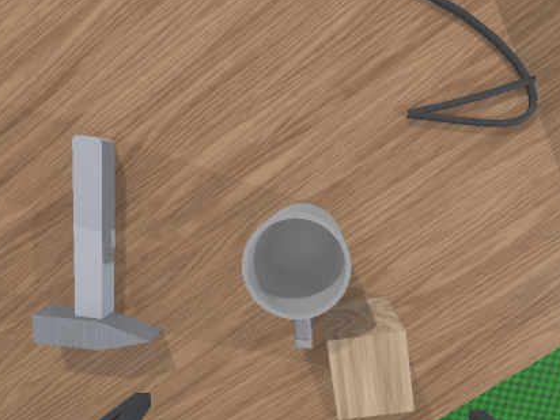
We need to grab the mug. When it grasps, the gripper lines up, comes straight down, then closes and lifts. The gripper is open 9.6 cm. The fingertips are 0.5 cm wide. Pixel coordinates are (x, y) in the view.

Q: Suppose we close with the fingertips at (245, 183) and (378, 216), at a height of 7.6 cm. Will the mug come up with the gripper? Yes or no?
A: No
